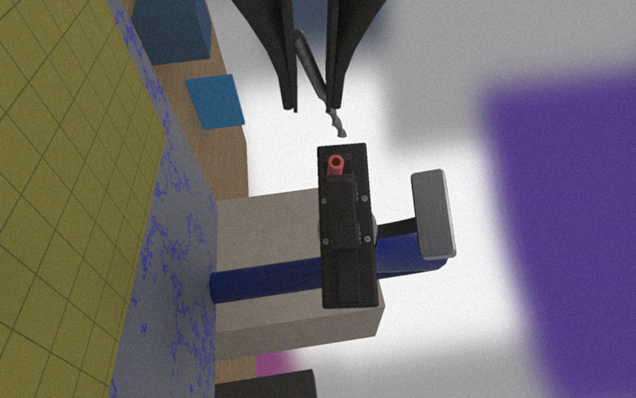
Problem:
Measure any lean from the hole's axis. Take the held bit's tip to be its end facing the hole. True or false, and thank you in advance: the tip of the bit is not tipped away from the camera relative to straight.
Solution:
False

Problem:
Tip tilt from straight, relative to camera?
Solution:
4° away from the camera.

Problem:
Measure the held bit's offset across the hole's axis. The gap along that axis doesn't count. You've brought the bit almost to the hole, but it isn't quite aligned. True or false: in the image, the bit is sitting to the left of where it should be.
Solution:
False

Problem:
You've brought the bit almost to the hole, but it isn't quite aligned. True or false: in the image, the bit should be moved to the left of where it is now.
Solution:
True

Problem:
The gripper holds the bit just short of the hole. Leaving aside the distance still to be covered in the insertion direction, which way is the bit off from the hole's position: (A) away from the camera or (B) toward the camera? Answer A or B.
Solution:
B

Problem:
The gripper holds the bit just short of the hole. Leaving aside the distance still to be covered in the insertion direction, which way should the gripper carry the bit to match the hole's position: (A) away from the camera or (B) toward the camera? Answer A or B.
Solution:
A

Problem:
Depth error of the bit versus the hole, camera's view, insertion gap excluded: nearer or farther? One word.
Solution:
nearer

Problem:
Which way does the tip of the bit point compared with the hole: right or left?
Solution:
Right

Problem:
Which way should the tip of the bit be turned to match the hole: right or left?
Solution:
Left
